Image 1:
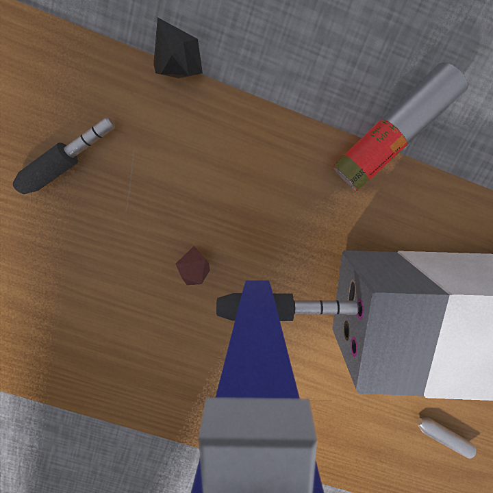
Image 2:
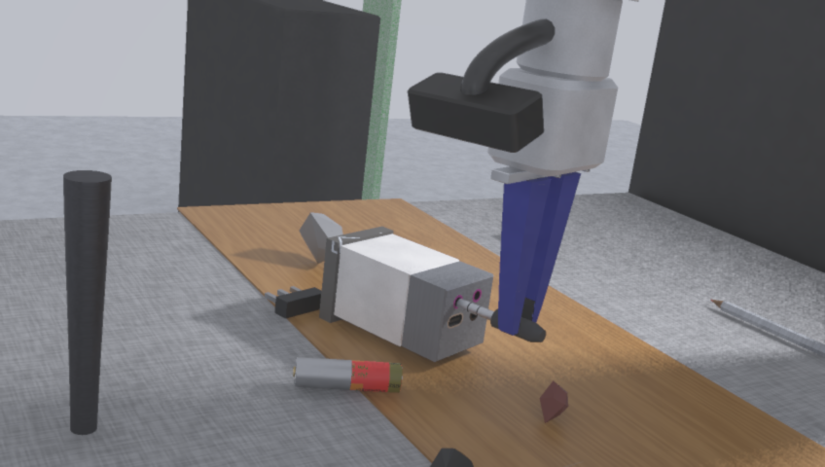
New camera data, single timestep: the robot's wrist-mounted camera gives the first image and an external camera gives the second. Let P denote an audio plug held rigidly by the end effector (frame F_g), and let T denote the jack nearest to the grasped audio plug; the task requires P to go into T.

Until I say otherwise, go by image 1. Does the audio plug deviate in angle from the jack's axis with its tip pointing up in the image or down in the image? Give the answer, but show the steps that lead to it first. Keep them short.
Tip at (357, 307)
50 mm back along its center line: (249, 306)
If it were straight, that would be at (249, 303)
The difference has a component of 3.2 px down in the image
At about 2.19 px/mm, that's 3.2 / 2.19 = 1.5 mm
Its rear end leans asin(1.5 / 50) = 2° that way, so its tip points up in the image
=> up
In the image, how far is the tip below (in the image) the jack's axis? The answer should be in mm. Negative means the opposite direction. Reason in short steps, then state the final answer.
Tip at (357, 307), jack at (360, 309)
Gap along the axis ≈ 1.2 mm
Pushed straight in, it lands at (360, 307)
Its miss has a component of 1.6 px up in the image
Scale that way ≈ 2.21 px/mm
Offset = 1.6 / 2.21 = 0.7 mm
=> -0.7
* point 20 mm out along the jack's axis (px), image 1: (316, 307)
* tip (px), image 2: (458, 302)
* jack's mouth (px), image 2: (458, 301)
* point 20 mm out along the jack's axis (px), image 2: (482, 312)
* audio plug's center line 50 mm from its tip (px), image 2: (522, 328)
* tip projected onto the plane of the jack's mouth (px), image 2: (457, 302)
